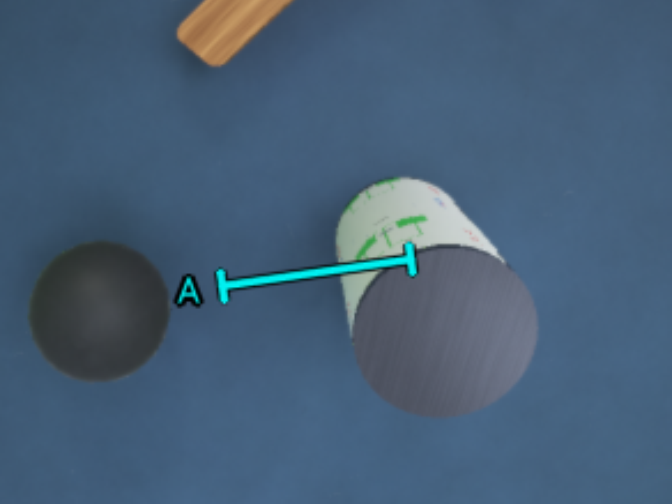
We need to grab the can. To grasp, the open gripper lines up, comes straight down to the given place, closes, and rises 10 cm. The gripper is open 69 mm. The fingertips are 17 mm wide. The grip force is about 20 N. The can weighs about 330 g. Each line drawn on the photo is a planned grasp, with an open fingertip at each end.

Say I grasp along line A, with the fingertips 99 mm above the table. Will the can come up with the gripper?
No
